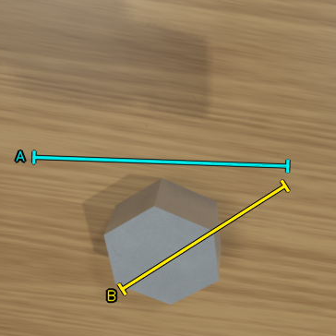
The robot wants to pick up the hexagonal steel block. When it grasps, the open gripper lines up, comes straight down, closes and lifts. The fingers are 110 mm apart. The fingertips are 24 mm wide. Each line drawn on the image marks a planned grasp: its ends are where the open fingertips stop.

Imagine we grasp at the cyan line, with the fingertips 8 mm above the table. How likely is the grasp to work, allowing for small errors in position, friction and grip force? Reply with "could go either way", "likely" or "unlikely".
unlikely
